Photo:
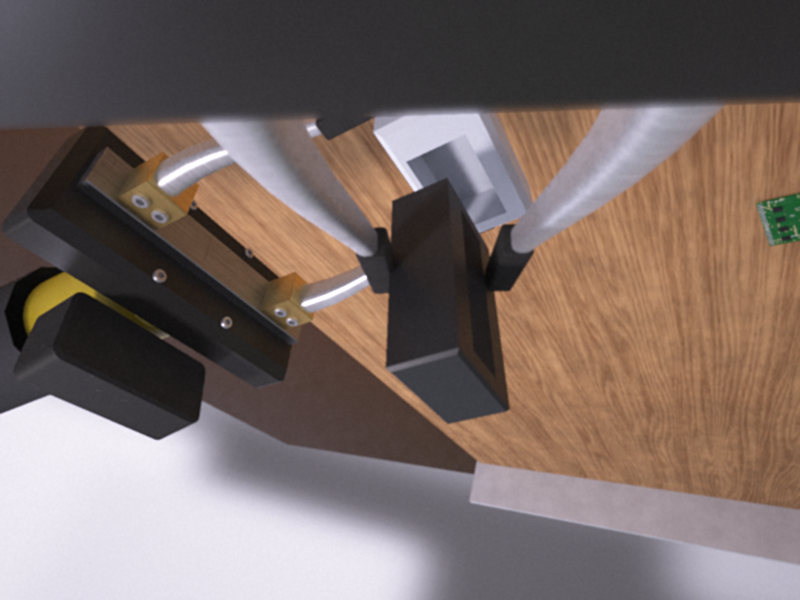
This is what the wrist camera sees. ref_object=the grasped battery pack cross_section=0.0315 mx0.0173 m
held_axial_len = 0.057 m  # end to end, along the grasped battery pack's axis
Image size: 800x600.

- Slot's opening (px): [458, 188]
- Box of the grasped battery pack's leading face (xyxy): [396, 179, 485, 262]
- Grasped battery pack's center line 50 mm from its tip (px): [450, 367]
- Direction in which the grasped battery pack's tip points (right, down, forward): [0.01, -0.78, 0.62]
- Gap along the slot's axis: 0.0153 m
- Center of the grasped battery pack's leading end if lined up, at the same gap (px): [461, 221]
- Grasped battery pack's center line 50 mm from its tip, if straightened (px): [449, 367]
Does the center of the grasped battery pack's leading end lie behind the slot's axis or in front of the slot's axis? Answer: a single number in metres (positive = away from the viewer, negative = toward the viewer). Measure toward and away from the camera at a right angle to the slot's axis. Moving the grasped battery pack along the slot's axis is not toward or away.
0.0007
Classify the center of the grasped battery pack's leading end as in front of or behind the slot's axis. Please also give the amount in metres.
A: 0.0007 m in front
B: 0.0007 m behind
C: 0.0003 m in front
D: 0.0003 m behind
B
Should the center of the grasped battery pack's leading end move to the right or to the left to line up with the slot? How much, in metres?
Right, 0.0056 m
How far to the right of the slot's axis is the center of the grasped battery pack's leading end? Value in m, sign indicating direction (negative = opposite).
-0.0056
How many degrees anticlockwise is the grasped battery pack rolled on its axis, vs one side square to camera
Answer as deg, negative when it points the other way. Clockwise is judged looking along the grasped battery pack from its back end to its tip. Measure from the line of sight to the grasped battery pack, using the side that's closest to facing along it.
23
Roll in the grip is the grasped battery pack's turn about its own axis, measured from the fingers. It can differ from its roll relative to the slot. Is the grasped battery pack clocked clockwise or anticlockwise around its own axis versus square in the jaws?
Anticlockwise
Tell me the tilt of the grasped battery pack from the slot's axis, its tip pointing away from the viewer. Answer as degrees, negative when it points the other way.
0
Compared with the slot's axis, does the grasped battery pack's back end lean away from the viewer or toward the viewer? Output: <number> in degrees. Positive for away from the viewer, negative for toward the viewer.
0
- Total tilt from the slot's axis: 0 degrees
